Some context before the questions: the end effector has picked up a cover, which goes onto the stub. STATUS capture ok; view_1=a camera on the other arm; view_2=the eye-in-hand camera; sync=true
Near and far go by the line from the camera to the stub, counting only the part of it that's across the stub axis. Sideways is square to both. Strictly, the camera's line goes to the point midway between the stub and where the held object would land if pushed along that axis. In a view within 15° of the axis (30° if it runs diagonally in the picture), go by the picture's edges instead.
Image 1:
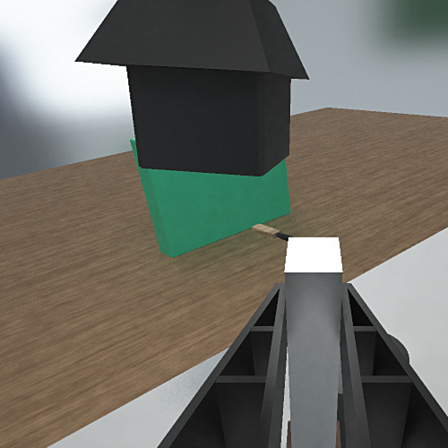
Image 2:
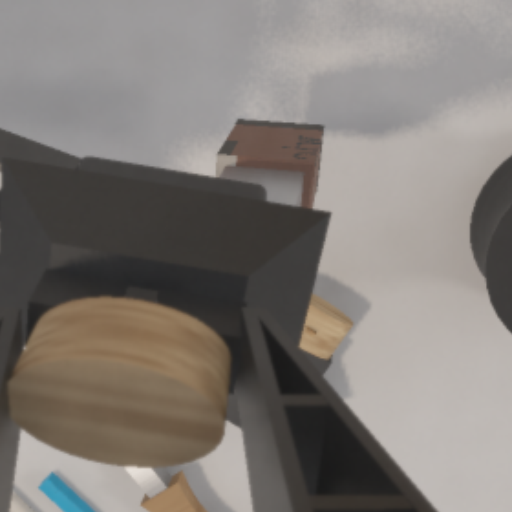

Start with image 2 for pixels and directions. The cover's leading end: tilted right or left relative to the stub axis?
left
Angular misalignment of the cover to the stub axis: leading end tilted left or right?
left
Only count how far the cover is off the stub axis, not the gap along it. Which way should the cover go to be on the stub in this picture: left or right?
right
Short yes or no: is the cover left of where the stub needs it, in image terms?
Yes
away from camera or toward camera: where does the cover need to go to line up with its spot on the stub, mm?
away from camera, 14 mm
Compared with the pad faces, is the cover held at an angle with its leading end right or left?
right
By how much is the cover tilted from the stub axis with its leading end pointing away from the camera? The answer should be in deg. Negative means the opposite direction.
-0.6
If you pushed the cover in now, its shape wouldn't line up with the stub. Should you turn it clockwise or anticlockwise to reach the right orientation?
Turn it anticlockwise.
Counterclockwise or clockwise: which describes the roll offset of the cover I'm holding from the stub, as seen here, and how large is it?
Clockwise, 6.5°.
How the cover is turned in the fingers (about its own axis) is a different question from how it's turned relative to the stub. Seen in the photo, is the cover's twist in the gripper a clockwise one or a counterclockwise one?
It's a clockwise twist.
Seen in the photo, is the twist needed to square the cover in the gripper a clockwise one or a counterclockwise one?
It's a counterclockwise twist.
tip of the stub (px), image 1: x=313, y=253
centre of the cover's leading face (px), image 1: x=223, y=160
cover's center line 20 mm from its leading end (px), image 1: x=218, y=40
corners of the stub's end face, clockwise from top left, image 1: x=288, y=237, x=338, y=237, x=342, y=271, x=284, y=271
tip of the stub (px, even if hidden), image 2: x=224, y=293
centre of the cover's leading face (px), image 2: x=164, y=237
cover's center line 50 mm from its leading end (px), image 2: x=115, y=407
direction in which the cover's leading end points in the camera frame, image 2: [0.11, -0.51, 0.86]
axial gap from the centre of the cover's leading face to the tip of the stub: 23 mm
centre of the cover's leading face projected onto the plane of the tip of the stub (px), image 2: x=189, y=196
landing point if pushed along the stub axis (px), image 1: x=234, y=267
